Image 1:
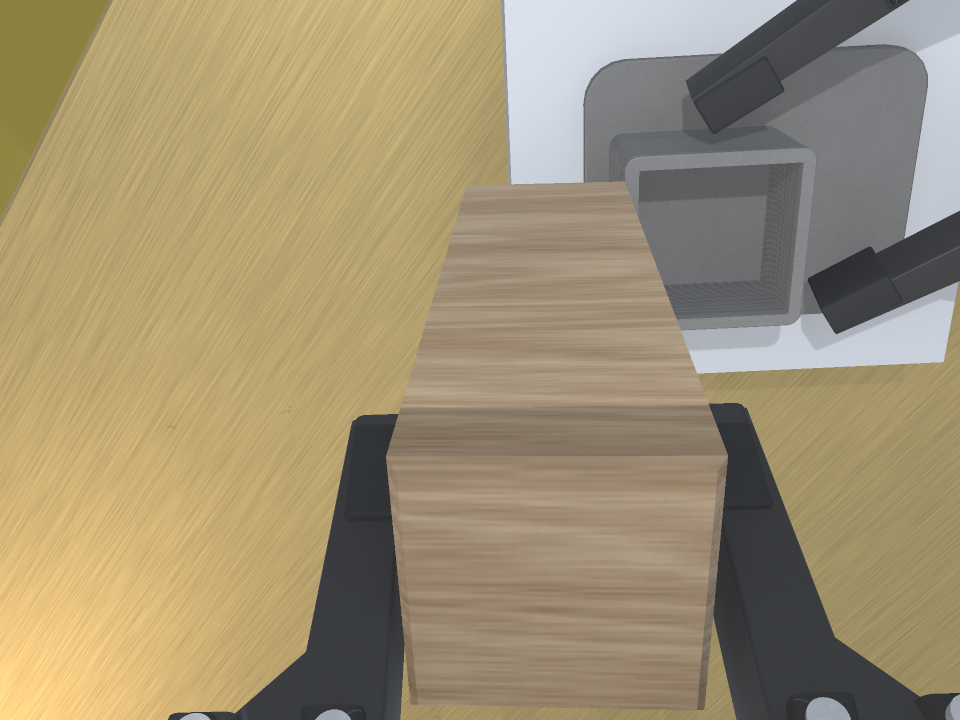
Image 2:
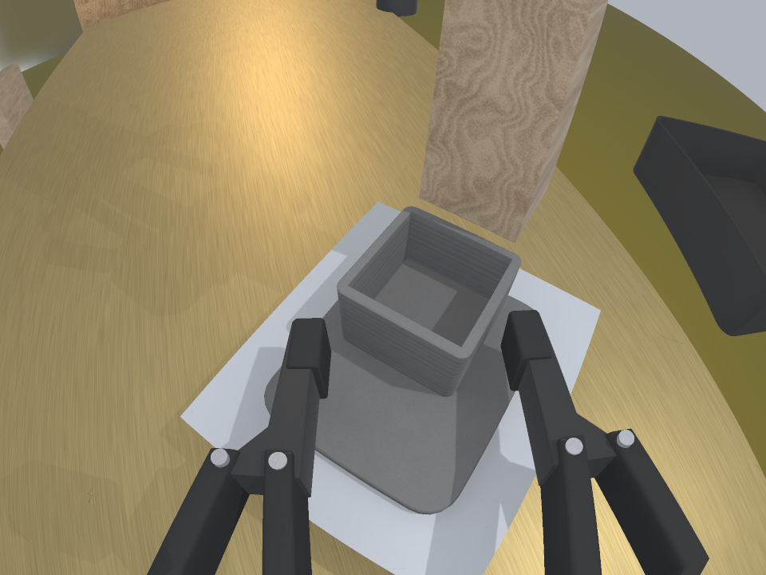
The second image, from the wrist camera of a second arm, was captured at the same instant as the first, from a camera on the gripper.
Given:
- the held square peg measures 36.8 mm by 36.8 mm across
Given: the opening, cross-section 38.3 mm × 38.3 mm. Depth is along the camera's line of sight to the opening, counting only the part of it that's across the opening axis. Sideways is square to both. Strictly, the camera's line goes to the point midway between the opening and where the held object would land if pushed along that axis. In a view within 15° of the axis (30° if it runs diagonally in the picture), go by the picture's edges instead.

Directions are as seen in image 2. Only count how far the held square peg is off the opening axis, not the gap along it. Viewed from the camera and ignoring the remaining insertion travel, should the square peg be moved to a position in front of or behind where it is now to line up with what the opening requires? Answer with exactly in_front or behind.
in_front
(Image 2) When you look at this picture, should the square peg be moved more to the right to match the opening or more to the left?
left
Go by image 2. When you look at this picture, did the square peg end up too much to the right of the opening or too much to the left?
right
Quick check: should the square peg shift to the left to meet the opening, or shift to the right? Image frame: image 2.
It should shift to the left.
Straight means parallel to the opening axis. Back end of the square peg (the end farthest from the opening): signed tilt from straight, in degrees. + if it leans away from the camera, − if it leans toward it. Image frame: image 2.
3.0°
